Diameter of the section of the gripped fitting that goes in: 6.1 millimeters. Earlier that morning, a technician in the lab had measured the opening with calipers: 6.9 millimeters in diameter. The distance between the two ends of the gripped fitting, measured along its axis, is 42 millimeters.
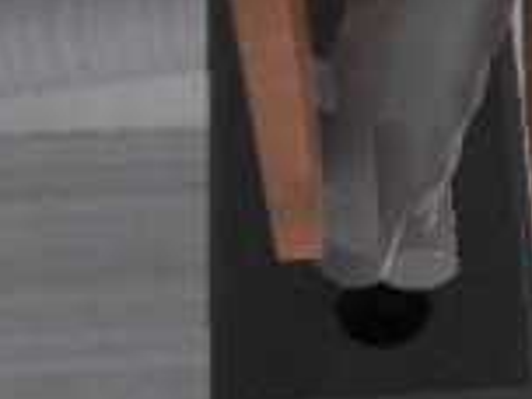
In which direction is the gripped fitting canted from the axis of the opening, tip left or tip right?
Left

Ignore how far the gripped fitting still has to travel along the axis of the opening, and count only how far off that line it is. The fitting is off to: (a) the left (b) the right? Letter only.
a

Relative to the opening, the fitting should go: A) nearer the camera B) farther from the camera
A

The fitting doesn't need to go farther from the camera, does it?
No, it doesn't.

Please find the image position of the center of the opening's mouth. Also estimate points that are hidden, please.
x=382, y=305

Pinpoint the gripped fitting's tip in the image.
x=351, y=253

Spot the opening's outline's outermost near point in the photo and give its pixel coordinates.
x=388, y=344

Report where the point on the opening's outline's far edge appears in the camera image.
x=377, y=267

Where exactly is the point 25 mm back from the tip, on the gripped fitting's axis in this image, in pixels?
x=413, y=53

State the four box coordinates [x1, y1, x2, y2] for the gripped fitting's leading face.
[310, 218, 391, 288]

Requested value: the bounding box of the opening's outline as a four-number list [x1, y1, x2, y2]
[337, 266, 428, 345]

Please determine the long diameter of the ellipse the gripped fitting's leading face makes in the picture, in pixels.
82 px

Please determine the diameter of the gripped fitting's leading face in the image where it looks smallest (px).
68 px

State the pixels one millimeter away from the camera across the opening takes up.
11.4

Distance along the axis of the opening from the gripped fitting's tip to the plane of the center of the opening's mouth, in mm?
2.4 mm

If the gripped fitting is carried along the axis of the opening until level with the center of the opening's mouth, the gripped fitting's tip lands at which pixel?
x=353, y=269

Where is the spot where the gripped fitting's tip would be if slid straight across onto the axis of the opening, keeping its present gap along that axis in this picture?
x=380, y=289
